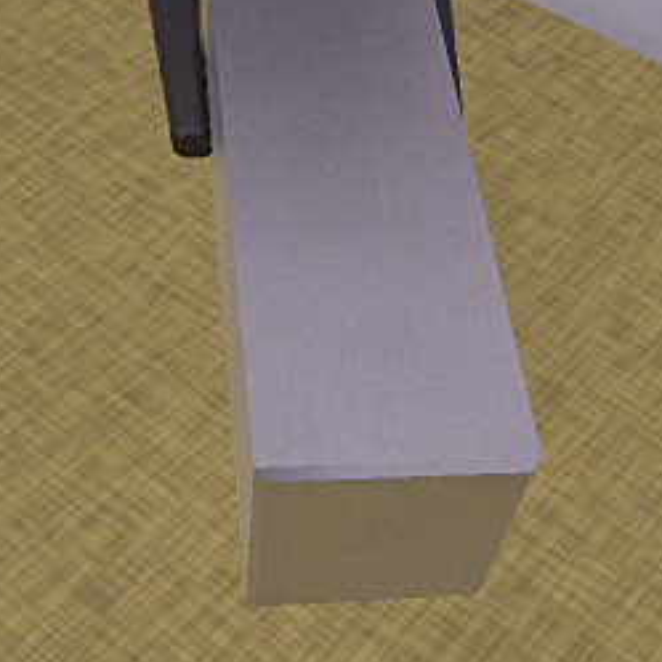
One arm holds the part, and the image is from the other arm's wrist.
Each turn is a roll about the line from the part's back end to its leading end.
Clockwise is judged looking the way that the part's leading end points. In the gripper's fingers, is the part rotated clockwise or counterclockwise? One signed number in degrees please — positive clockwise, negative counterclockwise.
-7
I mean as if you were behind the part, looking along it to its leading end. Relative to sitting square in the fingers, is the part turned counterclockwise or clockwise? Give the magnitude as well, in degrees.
Counterclockwise, 7°
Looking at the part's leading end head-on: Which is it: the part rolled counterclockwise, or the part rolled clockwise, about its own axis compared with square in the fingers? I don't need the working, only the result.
Clockwise
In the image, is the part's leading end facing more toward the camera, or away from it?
Toward
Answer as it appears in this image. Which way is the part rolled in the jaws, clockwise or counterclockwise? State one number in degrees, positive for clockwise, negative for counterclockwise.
7
